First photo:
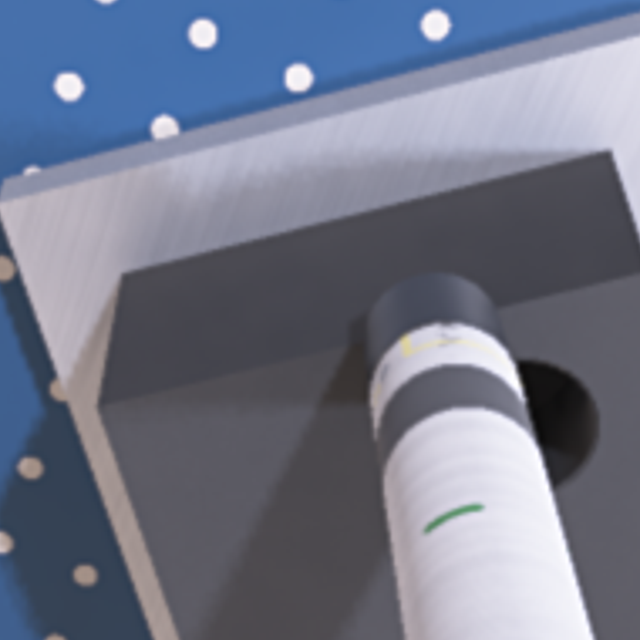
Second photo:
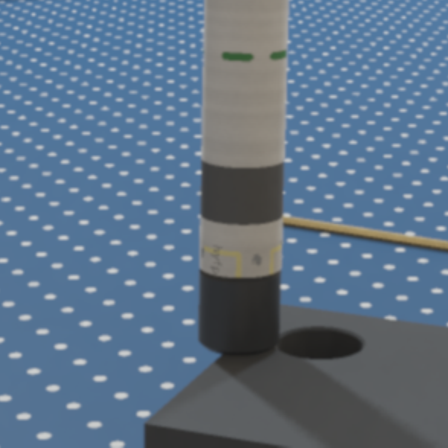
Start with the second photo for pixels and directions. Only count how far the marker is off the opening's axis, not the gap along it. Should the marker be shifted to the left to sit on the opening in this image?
No
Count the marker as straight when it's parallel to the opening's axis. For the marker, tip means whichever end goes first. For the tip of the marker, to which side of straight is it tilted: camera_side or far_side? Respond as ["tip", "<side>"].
["tip", "camera_side"]
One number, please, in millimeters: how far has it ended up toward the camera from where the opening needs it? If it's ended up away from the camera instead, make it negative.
+2.1 mm
